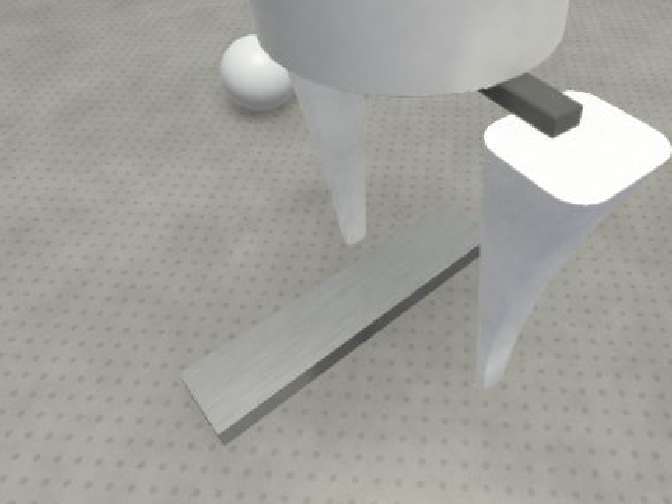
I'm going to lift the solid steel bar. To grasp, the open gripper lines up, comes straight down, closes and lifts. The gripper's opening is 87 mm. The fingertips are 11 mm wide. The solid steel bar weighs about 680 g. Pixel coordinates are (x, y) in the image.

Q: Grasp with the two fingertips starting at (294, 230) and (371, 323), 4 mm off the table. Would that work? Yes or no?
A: No
